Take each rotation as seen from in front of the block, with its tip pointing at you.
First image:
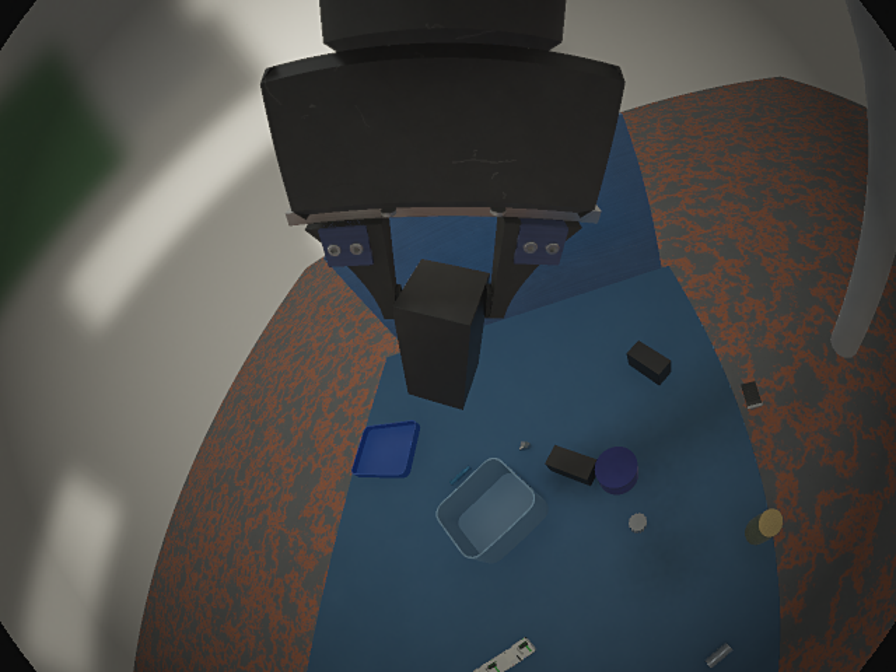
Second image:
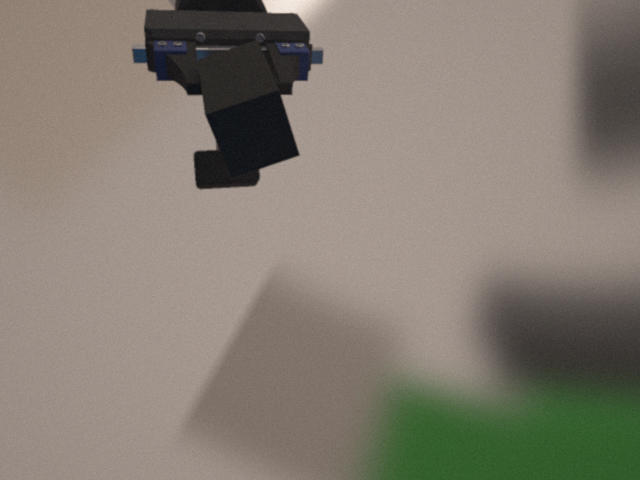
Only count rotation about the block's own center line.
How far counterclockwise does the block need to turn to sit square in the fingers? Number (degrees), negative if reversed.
-18.9
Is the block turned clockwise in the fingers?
No
